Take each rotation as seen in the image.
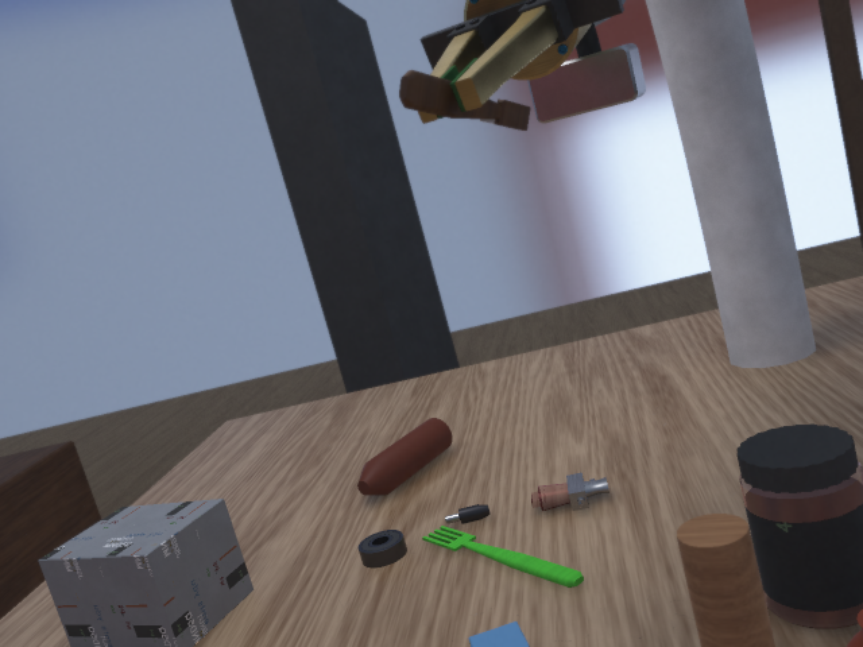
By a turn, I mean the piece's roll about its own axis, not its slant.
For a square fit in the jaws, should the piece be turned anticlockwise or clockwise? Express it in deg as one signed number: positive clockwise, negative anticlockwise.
-20
